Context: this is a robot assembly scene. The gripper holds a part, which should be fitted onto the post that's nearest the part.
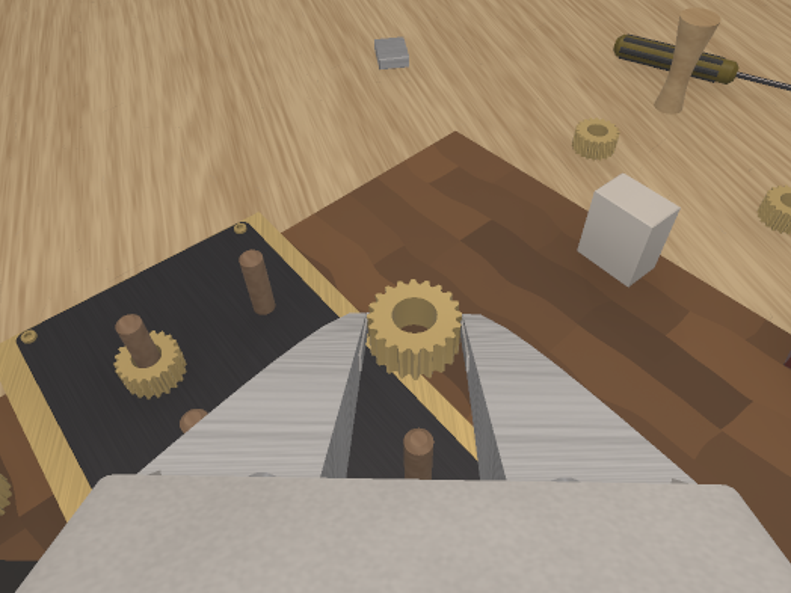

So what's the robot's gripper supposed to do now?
Shift the part 1.7 mm right and 9.0 mm closer to the camera. Then guide it straight on.
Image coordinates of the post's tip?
(418,438)
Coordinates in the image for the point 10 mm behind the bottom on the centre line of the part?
(414,319)
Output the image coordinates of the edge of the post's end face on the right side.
(427,438)
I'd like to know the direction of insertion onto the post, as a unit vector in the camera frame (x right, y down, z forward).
[0.02, 0.63, 0.77]
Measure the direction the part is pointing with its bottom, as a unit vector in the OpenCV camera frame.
[0.02, 0.63, 0.77]
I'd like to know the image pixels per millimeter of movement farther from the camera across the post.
2.9
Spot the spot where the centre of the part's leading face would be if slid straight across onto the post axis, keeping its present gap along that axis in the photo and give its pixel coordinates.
(420,369)
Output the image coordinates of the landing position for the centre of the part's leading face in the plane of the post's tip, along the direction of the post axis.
(413,412)
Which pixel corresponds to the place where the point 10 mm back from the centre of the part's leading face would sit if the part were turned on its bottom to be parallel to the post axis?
(414,319)
